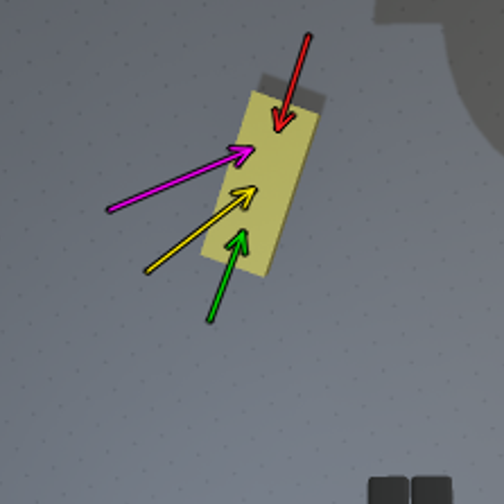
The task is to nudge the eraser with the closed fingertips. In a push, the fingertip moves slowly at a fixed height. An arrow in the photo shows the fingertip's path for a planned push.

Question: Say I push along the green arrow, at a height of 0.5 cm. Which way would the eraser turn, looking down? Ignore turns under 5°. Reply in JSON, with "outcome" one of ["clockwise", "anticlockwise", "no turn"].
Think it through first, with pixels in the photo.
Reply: The push goes from (209, 320) to (242, 233).
In the photo, it goes mostly up.
The center of mass is at (260, 185).
The push's line passes through the center of mass.
Pushing up, through the center of mass, slides it with almost no turn.
Answer: {"outcome": "no turn"}
